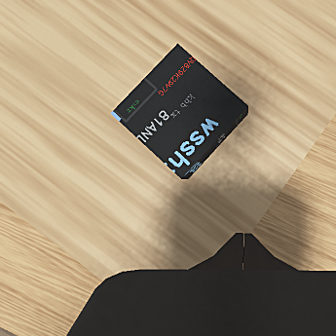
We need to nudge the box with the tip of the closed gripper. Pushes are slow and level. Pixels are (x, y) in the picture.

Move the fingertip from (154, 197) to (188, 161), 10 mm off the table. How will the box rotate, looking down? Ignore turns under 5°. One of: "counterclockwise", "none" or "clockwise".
counterclockwise
